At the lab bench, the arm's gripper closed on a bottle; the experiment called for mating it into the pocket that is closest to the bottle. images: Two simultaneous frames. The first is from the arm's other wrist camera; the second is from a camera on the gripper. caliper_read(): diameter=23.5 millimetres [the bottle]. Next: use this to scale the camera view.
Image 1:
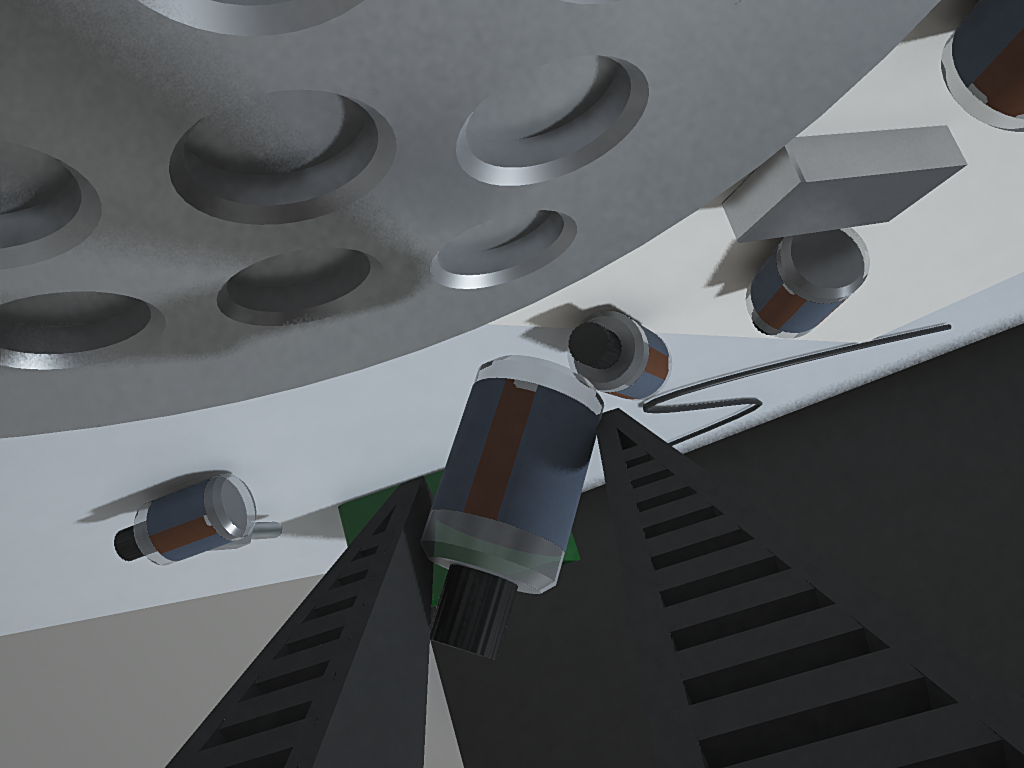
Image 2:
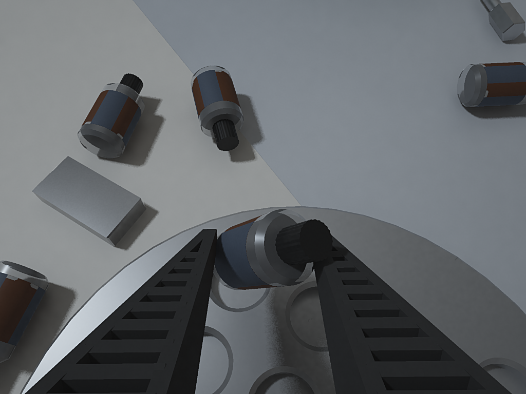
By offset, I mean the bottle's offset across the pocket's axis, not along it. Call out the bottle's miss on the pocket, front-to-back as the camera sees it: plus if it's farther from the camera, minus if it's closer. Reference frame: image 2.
-1.0 mm
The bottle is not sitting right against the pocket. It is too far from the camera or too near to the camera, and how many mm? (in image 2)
Too near to the camera, by 1.0 mm.
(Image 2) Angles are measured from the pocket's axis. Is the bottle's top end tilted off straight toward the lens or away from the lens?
Toward the lens, 20 degrees.
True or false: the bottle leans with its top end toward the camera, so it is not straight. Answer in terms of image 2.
True
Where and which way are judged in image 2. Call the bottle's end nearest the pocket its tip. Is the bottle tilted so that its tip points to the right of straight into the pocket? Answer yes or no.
no
